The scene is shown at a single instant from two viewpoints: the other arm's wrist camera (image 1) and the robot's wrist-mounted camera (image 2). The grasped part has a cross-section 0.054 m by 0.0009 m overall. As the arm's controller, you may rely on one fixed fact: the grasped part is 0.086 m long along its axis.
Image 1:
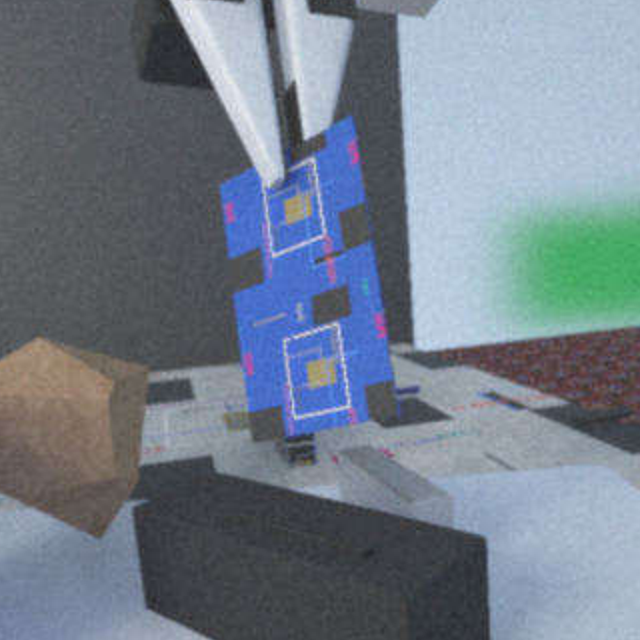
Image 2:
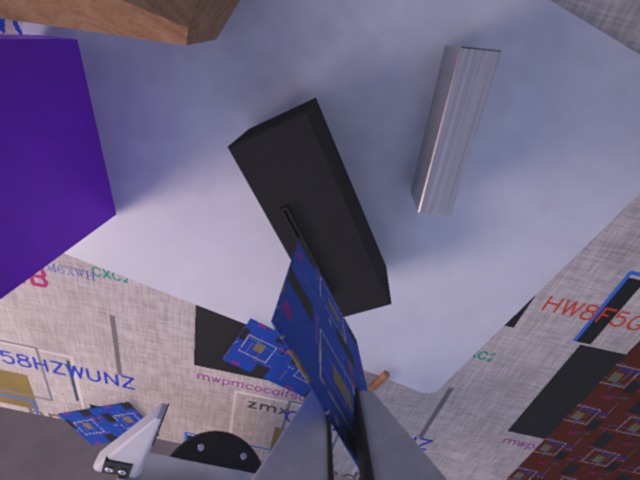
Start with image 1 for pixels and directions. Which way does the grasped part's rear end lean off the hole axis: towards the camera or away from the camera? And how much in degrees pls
Away, 19°
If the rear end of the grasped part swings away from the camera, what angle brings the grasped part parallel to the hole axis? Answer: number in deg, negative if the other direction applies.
-19
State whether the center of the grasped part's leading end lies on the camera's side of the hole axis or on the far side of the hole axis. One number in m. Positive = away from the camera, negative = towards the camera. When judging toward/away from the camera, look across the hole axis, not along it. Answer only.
0.0037
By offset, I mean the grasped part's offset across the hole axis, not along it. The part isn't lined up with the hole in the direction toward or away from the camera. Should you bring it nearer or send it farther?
Nearer
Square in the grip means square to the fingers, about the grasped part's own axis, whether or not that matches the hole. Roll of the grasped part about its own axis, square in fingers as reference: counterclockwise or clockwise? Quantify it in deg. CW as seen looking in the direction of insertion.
Counterclockwise, 30°
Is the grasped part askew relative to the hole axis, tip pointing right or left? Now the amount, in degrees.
Right, 3°
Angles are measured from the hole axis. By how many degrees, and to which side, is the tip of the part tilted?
3° to the right
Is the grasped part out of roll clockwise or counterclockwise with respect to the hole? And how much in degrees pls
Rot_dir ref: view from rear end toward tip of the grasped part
Counterclockwise, 5°
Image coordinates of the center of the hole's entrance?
(289, 525)
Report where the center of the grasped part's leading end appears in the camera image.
(320, 430)
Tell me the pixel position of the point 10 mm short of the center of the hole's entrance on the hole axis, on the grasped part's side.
(286, 493)
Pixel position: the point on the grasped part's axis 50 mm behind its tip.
(297, 265)
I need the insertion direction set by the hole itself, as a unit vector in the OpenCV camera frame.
[0.08, 0.98, 0.20]
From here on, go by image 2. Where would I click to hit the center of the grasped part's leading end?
(328, 290)
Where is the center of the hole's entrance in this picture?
(308, 255)
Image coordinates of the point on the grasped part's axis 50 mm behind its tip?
(332, 345)
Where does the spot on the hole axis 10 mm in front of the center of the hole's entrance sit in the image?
(306, 266)
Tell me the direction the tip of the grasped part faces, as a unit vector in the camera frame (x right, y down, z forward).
[0.00, -0.19, 0.98]
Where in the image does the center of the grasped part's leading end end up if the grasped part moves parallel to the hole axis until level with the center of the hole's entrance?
(331, 258)
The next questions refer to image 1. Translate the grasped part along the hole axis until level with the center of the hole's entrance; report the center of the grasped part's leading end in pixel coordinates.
(327, 516)
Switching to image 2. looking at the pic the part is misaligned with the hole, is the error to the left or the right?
to the right
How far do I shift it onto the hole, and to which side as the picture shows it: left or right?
12.0 mm to the left
